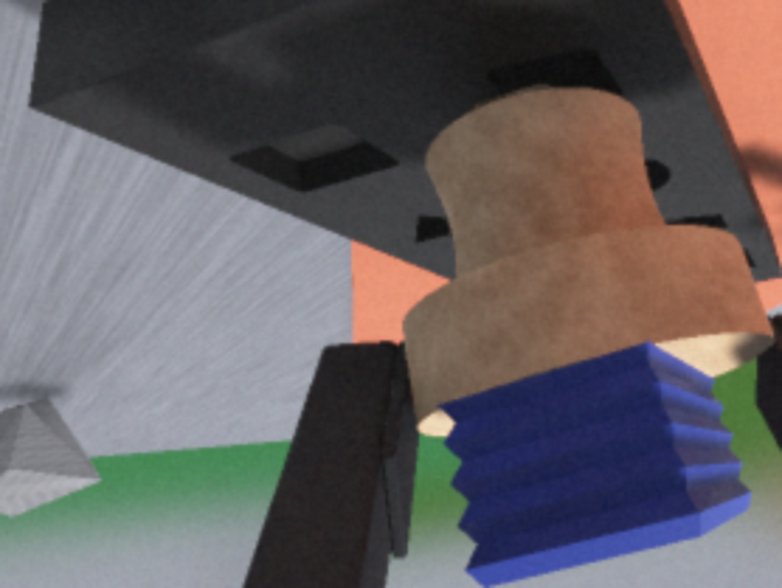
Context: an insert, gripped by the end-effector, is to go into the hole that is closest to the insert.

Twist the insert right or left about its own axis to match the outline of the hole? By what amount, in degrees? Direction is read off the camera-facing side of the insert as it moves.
left, 1°
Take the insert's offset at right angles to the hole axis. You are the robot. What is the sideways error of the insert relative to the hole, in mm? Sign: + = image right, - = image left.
-6.0 mm
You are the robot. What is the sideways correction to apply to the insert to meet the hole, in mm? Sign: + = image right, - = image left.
+6.0 mm
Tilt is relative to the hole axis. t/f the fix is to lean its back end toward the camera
false
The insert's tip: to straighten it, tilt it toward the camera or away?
Toward, by 2°.
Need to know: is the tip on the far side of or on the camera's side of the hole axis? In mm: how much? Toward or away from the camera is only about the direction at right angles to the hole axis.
far side, 3.9 mm
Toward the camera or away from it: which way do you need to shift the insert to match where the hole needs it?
Toward
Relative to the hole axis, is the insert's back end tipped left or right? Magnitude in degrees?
right, 5°
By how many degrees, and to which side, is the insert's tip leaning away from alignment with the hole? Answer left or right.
5 degrees, left
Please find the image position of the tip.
(525, 113)
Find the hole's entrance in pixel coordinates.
(559, 88)
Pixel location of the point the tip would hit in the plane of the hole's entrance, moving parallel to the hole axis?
(524, 105)
